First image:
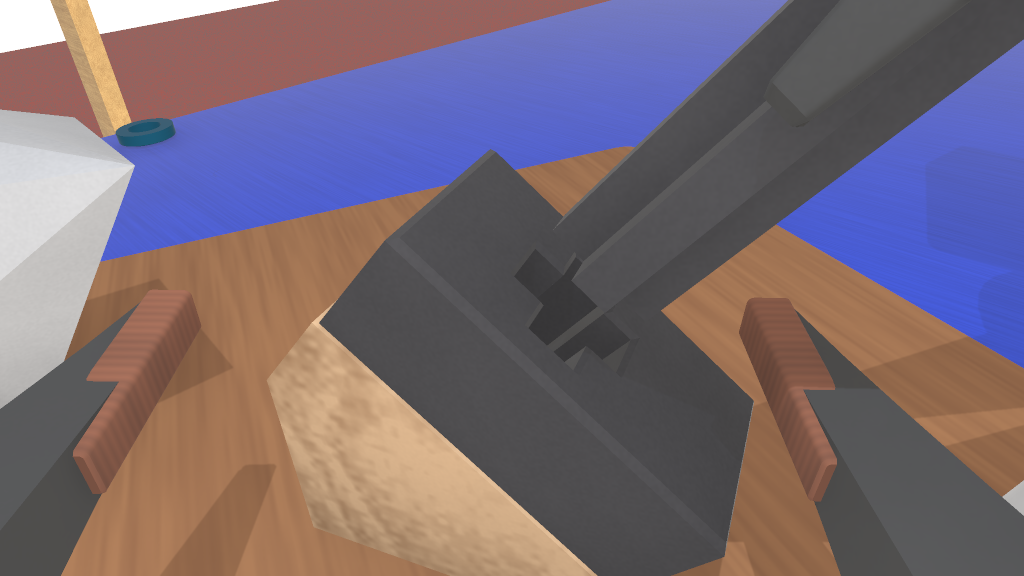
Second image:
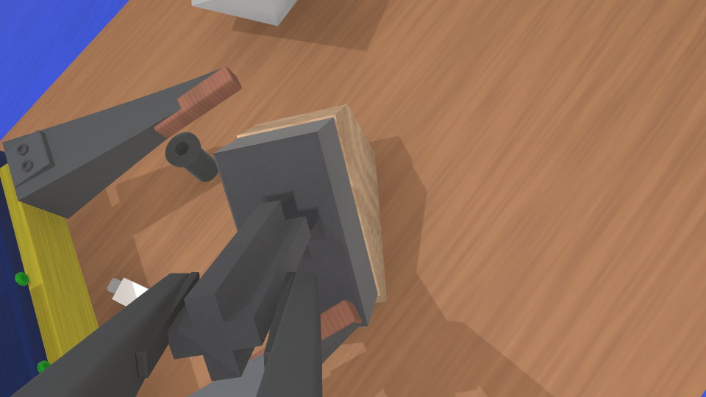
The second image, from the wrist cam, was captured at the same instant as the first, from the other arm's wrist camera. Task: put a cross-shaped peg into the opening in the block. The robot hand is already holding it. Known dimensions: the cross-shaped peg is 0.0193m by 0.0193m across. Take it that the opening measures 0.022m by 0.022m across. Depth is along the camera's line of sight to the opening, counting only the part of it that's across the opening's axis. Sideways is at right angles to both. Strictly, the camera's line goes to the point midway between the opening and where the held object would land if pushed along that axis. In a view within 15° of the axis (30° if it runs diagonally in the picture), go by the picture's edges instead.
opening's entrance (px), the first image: (578, 307)
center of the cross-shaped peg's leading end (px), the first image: (604, 267)
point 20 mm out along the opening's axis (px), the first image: (667, 235)
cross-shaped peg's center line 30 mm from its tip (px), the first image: (766, 129)
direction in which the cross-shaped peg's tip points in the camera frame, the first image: [-0.60, 0.56, 0.57]
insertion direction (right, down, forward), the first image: [-0.57, 0.52, 0.64]
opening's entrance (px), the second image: (287, 228)
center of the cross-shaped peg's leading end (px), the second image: (277, 232)
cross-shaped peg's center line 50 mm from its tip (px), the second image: (229, 311)
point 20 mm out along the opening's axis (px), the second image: (267, 253)
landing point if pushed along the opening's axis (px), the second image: (286, 221)
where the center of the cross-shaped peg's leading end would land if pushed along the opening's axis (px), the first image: (568, 297)

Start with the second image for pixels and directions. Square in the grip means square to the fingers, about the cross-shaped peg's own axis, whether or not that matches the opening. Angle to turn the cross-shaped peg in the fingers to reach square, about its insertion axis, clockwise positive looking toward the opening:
+13°

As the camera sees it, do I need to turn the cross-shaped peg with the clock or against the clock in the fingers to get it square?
with

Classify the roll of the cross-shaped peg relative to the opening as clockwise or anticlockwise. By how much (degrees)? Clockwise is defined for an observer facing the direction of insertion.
clockwise, 1 deg

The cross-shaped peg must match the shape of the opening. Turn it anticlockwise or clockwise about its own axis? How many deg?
anticlockwise, 1 deg

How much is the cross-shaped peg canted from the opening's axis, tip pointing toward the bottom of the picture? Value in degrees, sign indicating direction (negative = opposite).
1

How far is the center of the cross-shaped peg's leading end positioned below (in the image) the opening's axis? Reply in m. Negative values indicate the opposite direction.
-0.0022

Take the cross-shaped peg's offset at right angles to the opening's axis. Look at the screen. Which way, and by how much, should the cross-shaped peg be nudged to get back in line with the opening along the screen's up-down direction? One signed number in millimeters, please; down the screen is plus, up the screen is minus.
+2.2 mm

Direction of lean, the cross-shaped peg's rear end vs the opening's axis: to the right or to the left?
right

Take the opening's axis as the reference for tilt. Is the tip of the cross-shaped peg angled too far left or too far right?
Too far left

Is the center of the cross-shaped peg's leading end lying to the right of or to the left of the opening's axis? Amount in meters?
left, 0.0004 m
